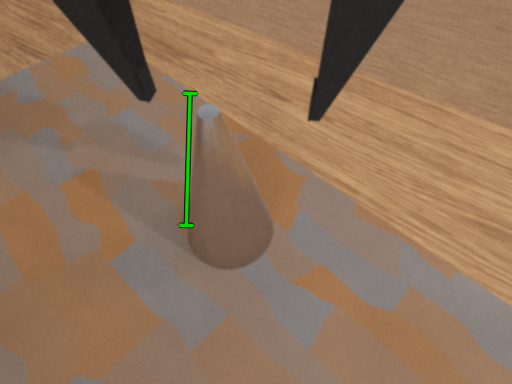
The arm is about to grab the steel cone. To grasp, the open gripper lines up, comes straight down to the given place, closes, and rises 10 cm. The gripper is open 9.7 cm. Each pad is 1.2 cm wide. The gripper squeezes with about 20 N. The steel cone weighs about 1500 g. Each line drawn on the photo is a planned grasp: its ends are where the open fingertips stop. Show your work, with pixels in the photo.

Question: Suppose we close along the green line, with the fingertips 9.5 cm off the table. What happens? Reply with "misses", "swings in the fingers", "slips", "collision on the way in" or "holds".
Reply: Open fingertips: [189, 93] and [186, 225]
Way in: clear.
The fingers overlap it by 1.2 cm from their tips.
They meet a corner or a slope.
That's too steep for friction to hold.
Answer: slips
